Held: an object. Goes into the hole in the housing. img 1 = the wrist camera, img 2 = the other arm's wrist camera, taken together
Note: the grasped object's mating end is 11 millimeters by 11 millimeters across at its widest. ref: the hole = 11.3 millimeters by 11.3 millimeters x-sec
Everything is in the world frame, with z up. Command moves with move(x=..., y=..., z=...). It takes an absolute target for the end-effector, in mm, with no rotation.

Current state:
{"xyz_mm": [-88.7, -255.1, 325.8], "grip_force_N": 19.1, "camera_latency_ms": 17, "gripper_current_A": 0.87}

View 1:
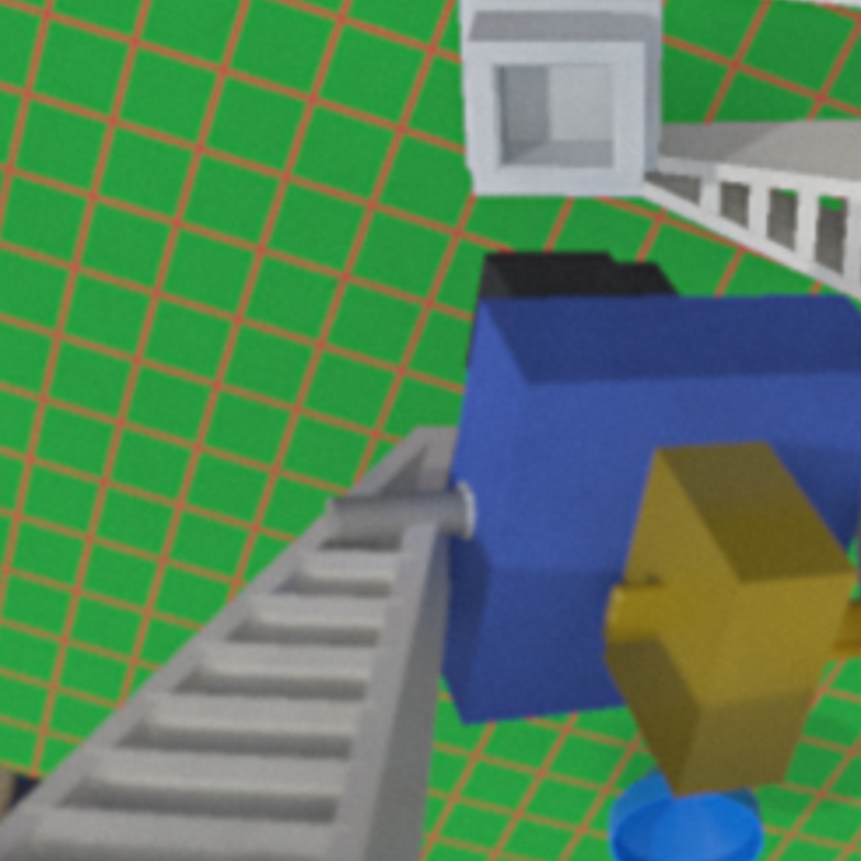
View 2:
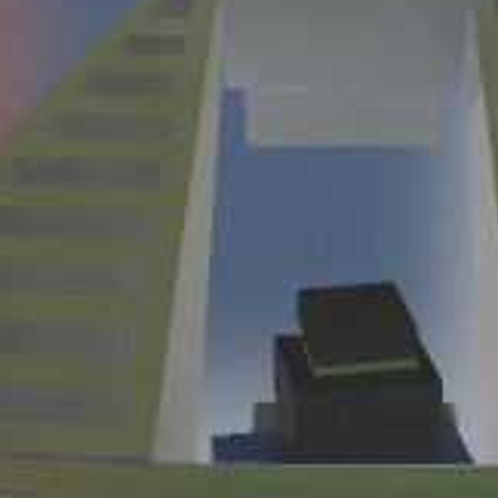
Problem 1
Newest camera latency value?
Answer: 17 ms

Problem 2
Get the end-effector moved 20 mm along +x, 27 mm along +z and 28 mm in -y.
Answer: move(x=-68.7, y=-283.1, z=352.8)
